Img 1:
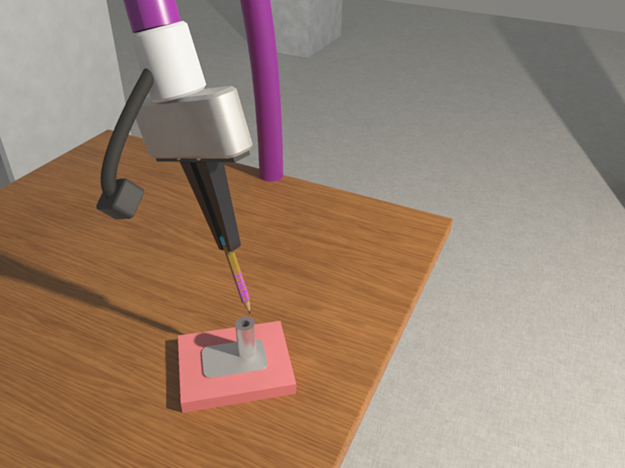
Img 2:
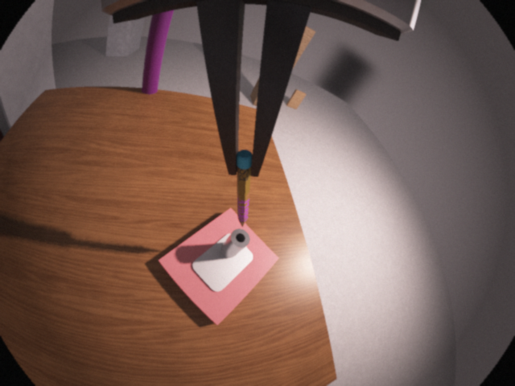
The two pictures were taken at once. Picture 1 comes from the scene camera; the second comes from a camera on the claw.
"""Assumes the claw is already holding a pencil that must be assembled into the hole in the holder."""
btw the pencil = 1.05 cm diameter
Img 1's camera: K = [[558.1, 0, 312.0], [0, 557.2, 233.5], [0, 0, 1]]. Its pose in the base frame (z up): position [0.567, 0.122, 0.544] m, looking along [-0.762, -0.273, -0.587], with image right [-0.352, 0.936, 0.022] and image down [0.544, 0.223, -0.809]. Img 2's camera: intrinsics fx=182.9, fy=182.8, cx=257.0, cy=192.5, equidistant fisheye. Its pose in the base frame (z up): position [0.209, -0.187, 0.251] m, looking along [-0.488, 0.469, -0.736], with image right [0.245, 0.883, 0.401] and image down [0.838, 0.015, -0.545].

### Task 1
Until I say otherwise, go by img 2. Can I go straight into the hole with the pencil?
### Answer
Not yet. Tilt the pencil's back end 19.0° right, pivoting on its bottom. Move the pencil 1.0 mm right and 10.7 mm toward the bottom of the picture. Then slide it straight in.
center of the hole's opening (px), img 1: [245, 323]
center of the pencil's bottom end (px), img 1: [250, 313]
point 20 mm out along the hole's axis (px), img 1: [244, 311]
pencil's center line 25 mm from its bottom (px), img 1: [244, 295]
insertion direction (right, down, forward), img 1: [-0.02, 0.81, 0.59]
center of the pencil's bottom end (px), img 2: [242, 226]
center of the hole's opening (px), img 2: [240, 237]
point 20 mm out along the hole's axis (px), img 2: [246, 231]
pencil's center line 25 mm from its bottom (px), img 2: [242, 215]
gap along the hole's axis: 7.6 mm
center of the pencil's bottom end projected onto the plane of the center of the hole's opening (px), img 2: [240, 229]
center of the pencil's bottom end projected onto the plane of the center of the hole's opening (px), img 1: [250, 318]

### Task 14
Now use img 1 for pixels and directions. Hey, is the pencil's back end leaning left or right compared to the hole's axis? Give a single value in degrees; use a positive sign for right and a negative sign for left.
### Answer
-12.9
